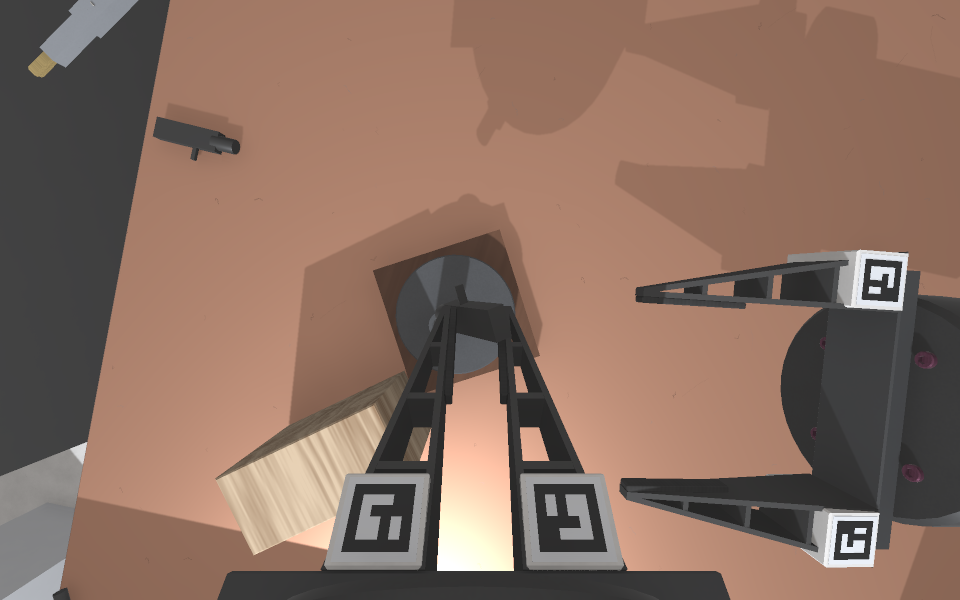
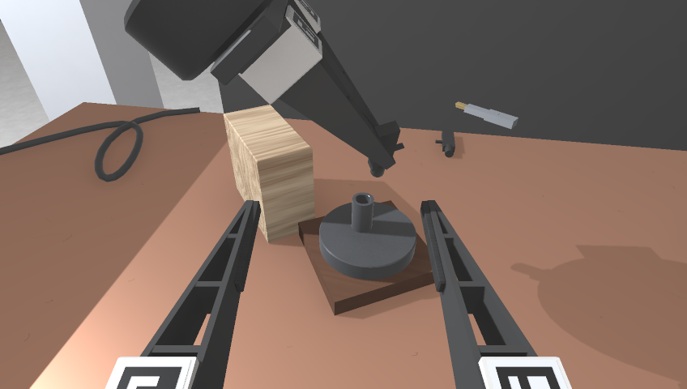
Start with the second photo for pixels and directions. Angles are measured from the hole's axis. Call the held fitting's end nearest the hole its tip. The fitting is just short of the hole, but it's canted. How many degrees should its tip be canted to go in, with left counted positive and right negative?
-4°
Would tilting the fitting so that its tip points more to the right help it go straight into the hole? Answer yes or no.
yes
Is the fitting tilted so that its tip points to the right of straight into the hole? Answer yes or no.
no
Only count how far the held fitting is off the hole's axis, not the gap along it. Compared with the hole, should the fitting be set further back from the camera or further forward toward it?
Further back
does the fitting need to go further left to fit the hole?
yes
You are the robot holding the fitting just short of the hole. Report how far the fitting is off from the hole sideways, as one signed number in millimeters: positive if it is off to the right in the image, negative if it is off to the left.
+6.4 mm
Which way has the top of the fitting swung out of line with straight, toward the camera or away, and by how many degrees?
Toward the camera, 29°
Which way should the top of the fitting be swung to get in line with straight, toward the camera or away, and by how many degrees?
Away from the camera, 29°
